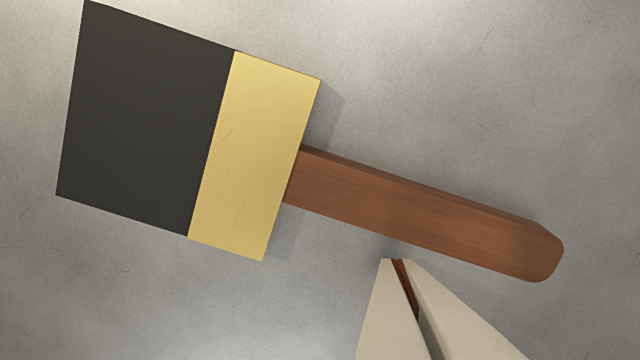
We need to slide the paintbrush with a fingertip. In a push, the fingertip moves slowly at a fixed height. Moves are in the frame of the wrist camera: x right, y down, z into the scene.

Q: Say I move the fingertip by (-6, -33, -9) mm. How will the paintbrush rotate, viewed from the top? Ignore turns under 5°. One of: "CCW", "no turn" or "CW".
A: CCW

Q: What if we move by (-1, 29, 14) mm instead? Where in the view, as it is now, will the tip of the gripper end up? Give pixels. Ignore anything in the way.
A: (383, 344)
